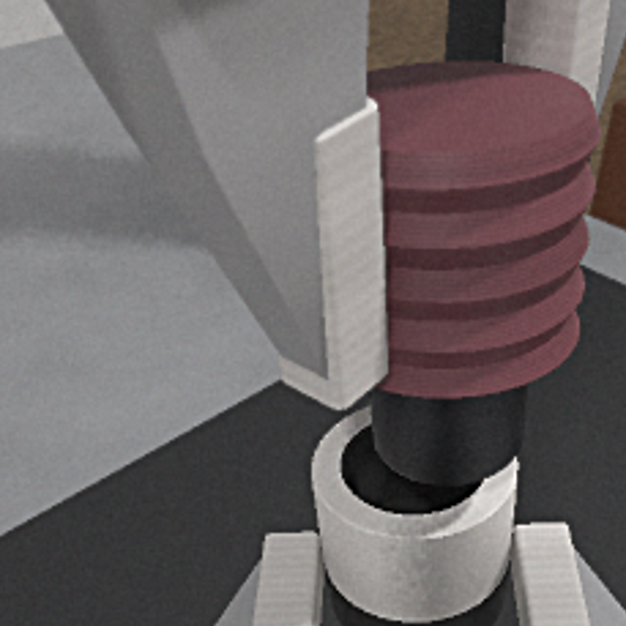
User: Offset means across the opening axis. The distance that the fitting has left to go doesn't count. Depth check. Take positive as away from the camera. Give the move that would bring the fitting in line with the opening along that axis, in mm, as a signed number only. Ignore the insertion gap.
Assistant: +4.5
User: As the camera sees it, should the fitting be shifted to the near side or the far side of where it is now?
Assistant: the far side
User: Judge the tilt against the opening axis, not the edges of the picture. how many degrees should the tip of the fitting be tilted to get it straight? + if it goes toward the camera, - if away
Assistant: -4°
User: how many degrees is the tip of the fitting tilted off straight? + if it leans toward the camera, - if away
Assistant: +4°
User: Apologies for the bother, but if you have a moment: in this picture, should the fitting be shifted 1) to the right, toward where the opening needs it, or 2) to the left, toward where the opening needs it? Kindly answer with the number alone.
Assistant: 2
